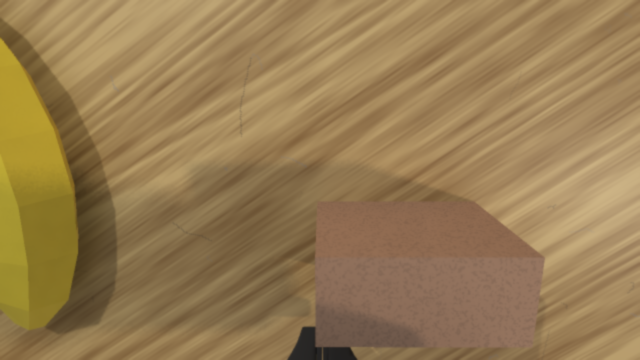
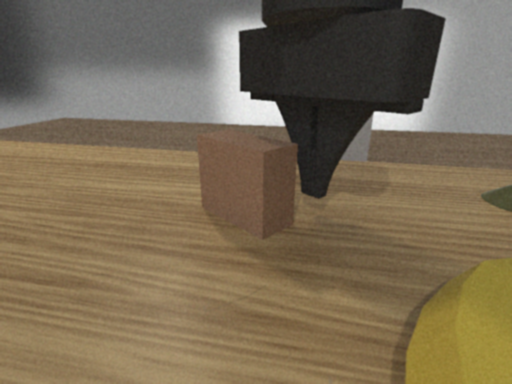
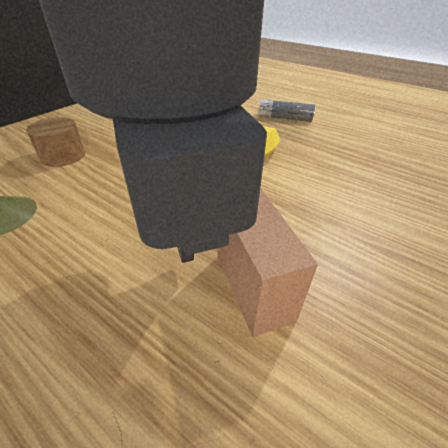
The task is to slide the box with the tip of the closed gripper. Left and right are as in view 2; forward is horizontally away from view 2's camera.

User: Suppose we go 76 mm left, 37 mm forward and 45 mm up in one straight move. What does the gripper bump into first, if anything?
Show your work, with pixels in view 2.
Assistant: Path of the gripper's tip: (313, 194) to (204, 117)
Height above the table: 13 mm to 58 mm
After 58 mm, a finger hits the box at (245, 132).
Answer: The box
